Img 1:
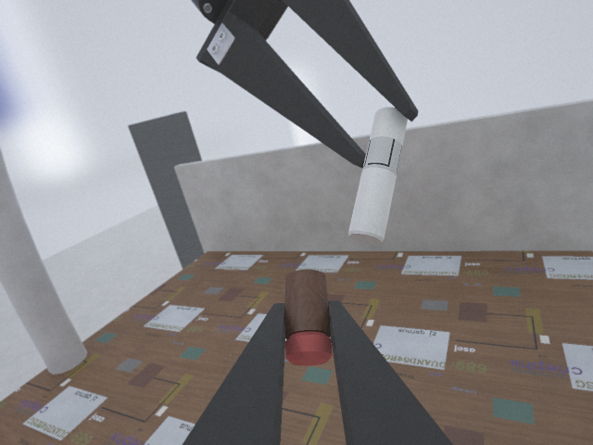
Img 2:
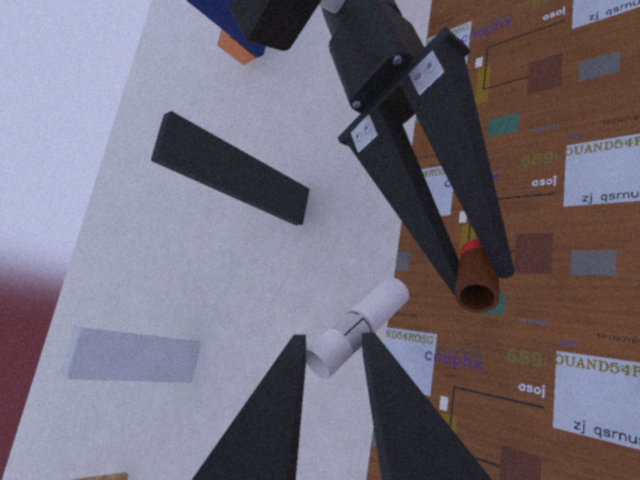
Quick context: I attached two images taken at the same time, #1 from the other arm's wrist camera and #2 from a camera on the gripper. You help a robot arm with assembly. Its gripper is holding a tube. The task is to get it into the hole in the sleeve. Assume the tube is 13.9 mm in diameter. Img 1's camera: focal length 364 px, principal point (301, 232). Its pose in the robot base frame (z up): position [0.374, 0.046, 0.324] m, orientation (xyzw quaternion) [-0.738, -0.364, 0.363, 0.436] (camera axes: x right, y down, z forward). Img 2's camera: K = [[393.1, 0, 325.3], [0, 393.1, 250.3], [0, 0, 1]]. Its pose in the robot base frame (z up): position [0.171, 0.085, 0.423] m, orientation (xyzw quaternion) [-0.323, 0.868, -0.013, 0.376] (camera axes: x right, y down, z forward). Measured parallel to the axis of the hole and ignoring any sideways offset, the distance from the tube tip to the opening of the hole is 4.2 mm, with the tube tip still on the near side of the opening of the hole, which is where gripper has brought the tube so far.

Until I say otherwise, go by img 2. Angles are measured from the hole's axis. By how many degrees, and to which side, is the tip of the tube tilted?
23.5° to the right
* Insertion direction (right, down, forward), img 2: [0.32, -0.57, 0.76]
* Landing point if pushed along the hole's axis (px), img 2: (398, 283)
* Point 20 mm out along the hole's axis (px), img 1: (303, 239)
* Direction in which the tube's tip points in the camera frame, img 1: [-0.24, 0.94, -0.24]
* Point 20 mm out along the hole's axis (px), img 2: (475, 329)
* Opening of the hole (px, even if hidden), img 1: (305, 278)
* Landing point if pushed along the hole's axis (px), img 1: (366, 248)
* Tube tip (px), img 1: (365, 239)
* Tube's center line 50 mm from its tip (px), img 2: (324, 357)
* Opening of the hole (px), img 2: (476, 297)
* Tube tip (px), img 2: (397, 289)
